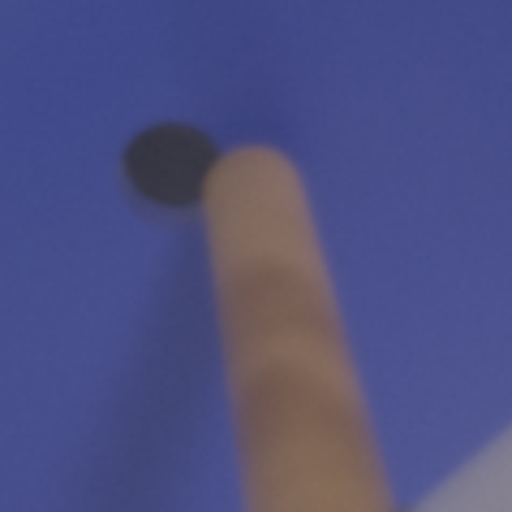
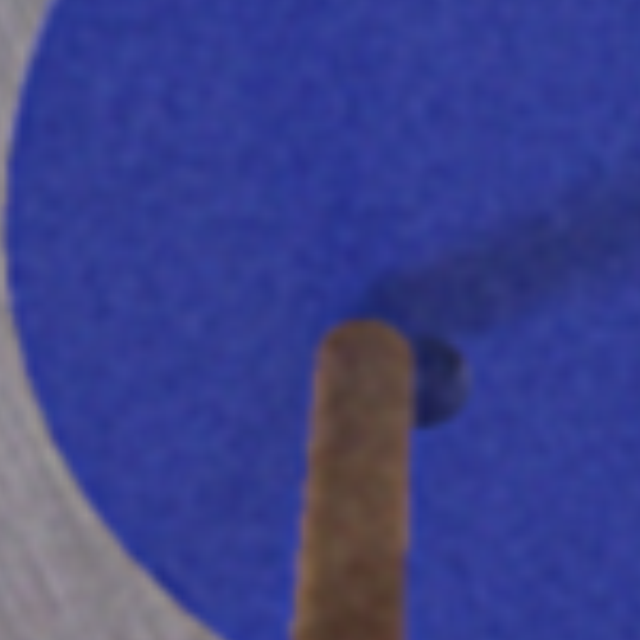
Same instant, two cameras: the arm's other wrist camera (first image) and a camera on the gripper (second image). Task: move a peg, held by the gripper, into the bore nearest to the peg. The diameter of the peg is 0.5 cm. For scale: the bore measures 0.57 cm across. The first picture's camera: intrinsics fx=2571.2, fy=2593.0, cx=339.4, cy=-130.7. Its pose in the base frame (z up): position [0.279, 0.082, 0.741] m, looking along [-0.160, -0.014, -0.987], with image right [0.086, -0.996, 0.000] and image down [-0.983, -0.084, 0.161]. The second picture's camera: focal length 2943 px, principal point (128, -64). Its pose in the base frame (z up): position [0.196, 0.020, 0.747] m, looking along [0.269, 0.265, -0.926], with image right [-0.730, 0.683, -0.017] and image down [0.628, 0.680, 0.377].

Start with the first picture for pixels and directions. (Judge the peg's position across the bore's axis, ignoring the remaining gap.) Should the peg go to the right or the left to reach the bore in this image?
The left

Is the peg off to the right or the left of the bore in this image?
The right

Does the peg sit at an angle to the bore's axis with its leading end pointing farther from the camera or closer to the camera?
farther

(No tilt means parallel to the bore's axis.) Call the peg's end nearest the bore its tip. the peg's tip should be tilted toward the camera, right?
yes
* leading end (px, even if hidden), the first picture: (252, 192)
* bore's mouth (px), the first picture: (171, 175)
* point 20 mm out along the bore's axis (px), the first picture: (142, 301)
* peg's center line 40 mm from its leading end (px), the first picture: (312, 476)
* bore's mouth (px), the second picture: (418, 383)
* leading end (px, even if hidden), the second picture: (364, 356)
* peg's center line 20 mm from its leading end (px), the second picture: (352, 567)
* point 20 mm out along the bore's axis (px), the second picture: (450, 605)
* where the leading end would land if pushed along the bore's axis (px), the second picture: (362, 333)
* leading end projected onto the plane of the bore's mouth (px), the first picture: (254, 178)

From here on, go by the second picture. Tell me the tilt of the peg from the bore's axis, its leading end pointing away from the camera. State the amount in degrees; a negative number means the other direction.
2.6

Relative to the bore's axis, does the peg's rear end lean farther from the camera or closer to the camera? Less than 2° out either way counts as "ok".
closer
